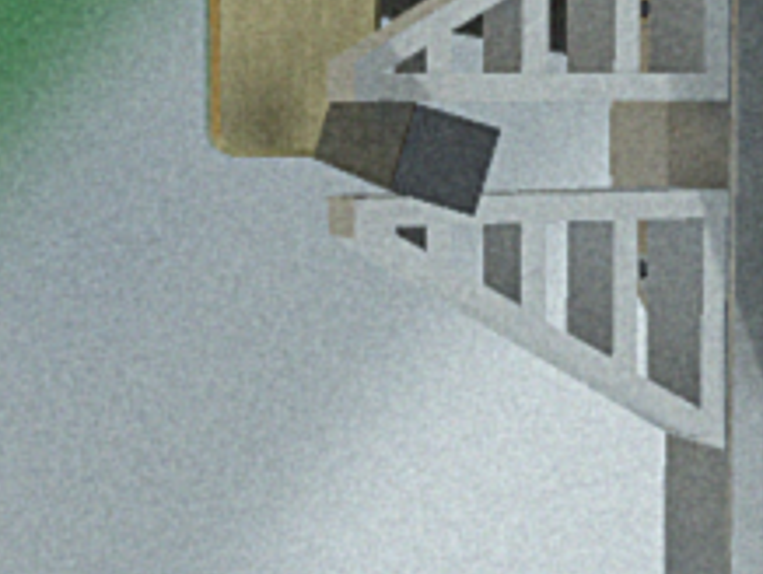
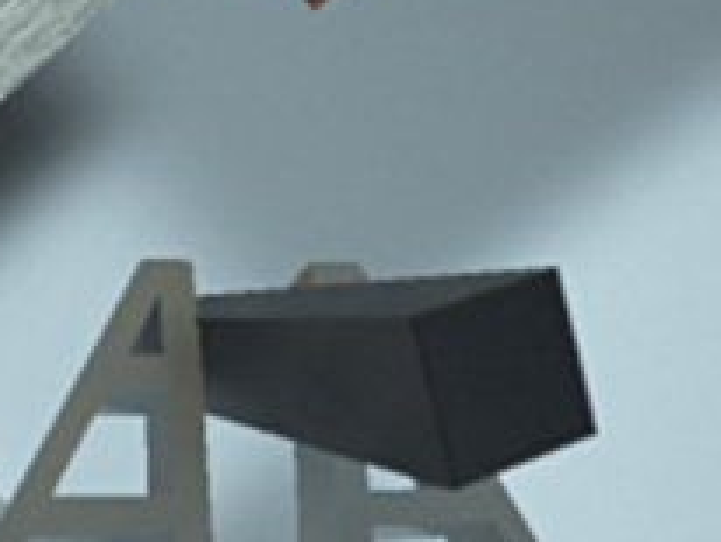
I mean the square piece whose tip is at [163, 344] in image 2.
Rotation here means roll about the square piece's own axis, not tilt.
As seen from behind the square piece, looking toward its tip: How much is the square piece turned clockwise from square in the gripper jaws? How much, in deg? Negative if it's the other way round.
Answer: -17

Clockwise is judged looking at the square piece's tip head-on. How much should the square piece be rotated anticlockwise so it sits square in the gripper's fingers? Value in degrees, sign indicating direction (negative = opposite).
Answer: 17

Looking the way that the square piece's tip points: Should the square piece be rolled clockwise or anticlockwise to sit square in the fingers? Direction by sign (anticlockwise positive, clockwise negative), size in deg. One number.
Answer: -17

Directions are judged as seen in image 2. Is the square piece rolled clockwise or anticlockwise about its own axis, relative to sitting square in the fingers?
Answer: Anticlockwise
